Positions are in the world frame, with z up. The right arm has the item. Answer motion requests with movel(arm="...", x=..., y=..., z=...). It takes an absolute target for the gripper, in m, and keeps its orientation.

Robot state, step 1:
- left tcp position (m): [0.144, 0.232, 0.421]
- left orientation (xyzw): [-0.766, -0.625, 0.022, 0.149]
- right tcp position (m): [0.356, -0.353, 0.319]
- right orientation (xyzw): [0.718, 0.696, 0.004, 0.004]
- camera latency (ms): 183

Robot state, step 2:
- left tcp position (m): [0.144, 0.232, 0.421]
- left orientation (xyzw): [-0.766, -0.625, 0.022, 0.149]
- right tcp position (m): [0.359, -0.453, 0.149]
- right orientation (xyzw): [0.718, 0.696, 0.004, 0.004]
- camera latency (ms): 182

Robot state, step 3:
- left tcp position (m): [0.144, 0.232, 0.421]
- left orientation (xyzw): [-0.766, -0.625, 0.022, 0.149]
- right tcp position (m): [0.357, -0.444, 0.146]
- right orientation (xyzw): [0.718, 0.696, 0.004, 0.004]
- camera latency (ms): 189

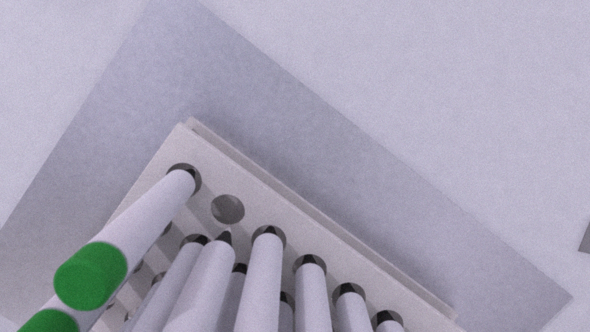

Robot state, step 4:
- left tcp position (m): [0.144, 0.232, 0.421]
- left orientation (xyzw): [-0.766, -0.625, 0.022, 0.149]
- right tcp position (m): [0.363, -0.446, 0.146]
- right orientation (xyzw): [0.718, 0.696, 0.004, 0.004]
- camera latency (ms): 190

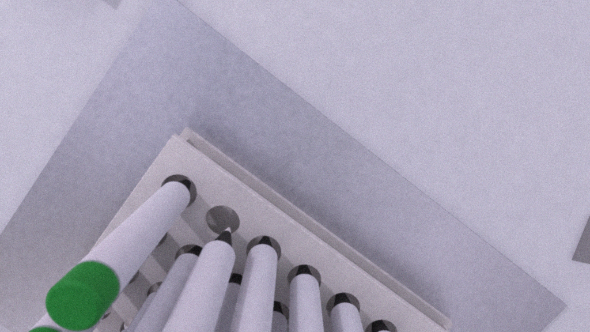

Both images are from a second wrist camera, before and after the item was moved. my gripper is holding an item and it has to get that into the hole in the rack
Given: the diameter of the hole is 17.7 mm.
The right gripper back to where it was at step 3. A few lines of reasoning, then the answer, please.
Now at [0.363, -0.446, 0.146]
Move by [-0.006, 0.002, 0.000]
x: 0.363 - 0.006 = 0.357
y: -0.446 + 0.002 = -0.444
z: 0.146 + 0.000 = 0.146
Answer: movel(arm="right", x=0.357, y=-0.444, z=0.146)

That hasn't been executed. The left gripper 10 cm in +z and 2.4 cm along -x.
movel(arm="left", x=0.120, y=0.232, z=0.521)
